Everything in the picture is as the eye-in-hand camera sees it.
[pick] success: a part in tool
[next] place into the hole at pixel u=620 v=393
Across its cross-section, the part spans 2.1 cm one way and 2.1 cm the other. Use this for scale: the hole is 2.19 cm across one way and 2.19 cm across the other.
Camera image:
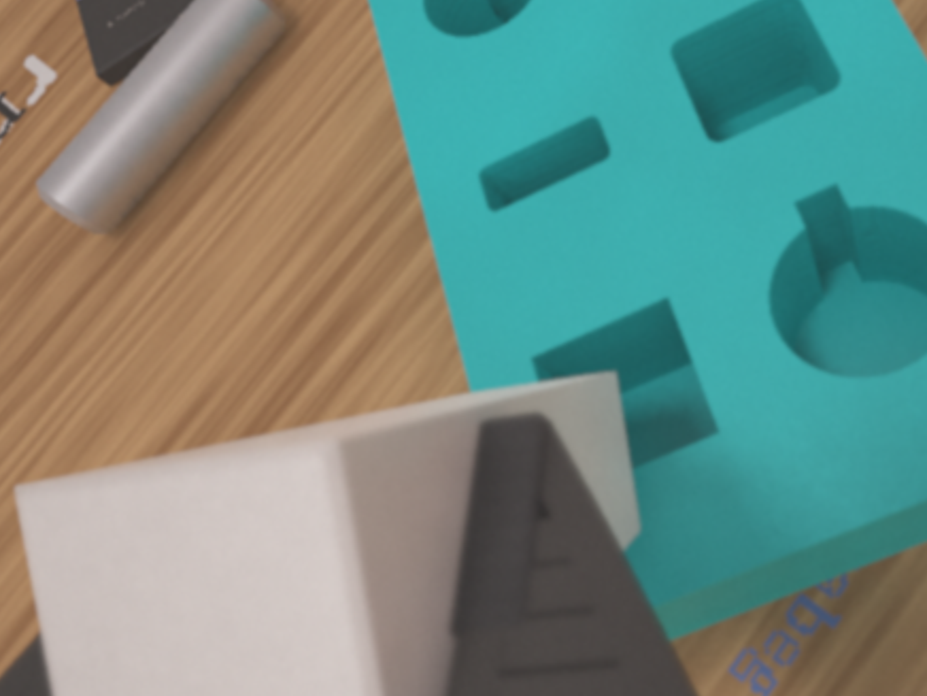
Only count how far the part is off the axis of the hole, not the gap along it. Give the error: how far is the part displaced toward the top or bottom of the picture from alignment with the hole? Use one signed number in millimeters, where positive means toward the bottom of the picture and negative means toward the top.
+10.3 mm
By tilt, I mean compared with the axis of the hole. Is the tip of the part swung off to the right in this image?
No.
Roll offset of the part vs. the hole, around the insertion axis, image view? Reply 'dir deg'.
cw 15.3
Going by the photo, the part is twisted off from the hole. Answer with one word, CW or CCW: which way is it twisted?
CW
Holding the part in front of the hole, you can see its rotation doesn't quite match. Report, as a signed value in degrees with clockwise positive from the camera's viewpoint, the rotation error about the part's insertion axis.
+15.3 degrees
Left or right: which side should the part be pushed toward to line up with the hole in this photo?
right
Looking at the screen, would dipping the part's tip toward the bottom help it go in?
Yes
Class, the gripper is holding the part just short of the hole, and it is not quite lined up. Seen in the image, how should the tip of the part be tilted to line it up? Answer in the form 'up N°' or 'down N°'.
down 23.5°
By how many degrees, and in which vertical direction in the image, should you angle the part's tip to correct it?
23.5° down
